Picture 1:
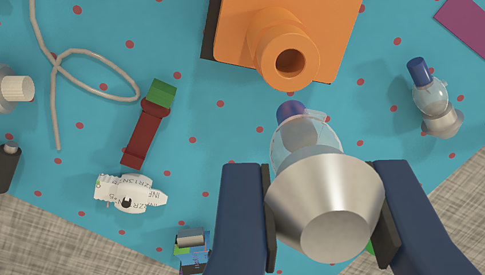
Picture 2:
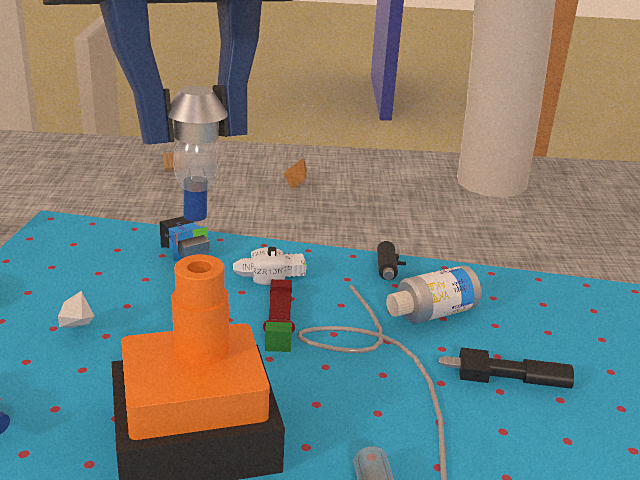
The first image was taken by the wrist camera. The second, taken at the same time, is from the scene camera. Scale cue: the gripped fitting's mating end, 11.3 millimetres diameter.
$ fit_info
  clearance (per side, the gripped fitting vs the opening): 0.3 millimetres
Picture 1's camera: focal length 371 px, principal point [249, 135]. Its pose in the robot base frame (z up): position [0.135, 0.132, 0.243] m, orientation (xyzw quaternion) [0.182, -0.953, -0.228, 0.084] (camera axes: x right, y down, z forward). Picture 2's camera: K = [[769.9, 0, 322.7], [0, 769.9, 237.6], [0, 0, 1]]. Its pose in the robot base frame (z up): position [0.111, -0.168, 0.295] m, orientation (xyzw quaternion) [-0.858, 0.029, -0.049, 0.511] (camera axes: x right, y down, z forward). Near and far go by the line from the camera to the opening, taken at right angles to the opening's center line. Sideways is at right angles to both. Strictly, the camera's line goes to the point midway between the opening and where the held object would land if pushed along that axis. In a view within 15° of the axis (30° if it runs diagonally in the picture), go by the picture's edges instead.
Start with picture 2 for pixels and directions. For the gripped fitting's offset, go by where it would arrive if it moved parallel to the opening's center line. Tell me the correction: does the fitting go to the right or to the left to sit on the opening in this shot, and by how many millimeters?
To the right, 1.5 millimeters
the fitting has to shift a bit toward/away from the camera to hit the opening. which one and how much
toward, 12.3 mm
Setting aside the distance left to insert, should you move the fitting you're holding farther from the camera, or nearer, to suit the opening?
Nearer
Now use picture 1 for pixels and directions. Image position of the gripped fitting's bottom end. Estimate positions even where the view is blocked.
[291, 113]
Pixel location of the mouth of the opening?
[290, 63]
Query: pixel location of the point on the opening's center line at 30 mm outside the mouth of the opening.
[306, 91]
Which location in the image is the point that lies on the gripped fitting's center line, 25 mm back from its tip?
[303, 147]
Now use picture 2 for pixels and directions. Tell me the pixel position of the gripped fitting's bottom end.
[195, 216]
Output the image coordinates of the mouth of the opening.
[199, 266]
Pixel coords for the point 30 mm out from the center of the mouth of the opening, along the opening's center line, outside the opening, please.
[198, 211]
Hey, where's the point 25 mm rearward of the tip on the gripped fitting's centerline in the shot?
[195, 169]
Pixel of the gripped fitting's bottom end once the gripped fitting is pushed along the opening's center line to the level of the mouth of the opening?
[196, 254]
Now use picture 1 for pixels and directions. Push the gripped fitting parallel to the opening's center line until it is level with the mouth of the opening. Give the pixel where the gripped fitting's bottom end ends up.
[282, 92]
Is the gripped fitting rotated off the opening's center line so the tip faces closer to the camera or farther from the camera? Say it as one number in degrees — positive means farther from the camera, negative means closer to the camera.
+1.2
